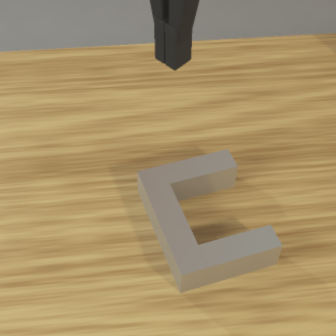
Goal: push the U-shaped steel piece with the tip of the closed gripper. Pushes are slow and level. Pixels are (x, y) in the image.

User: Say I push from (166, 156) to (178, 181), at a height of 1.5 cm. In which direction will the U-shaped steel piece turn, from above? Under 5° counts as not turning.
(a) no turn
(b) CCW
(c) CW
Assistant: a
